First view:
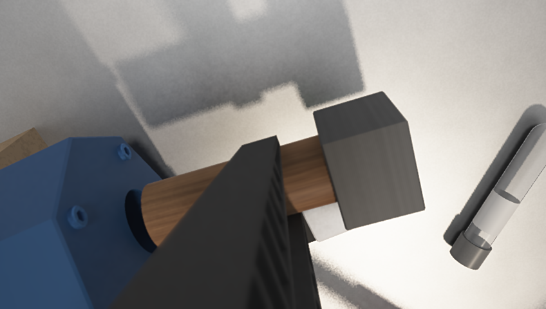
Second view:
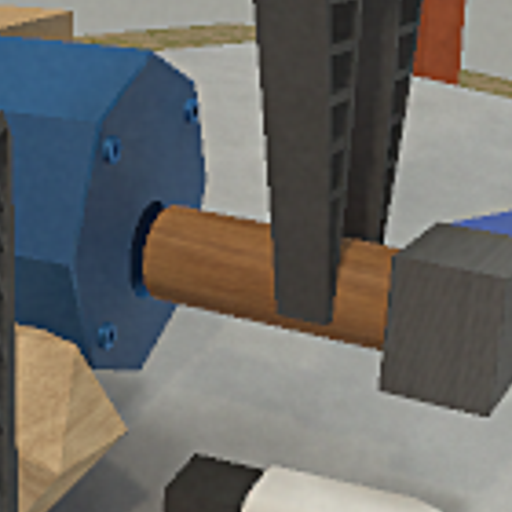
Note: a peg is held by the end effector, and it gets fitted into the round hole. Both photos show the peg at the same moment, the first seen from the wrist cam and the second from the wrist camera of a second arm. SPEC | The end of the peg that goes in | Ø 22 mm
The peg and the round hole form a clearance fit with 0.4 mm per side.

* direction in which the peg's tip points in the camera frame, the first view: [-0.95, 0.27, 0.12]
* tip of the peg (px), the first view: (157, 215)
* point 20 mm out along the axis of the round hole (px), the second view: (231, 263)
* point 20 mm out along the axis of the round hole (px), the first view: (198, 198)
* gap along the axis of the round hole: 4.5 mm
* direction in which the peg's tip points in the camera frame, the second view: [-0.81, -0.20, 0.55]
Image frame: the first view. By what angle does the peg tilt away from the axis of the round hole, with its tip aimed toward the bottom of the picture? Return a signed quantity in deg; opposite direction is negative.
-7
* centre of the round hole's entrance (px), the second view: (149, 249)
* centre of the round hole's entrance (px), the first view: (145, 220)
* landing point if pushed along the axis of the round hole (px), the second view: (149, 249)
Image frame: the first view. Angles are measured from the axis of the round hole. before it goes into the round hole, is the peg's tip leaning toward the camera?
yes
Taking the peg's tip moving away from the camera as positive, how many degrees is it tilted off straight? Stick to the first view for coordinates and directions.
-2°
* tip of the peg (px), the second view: (167, 252)
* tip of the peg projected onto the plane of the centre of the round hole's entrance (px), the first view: (145, 220)
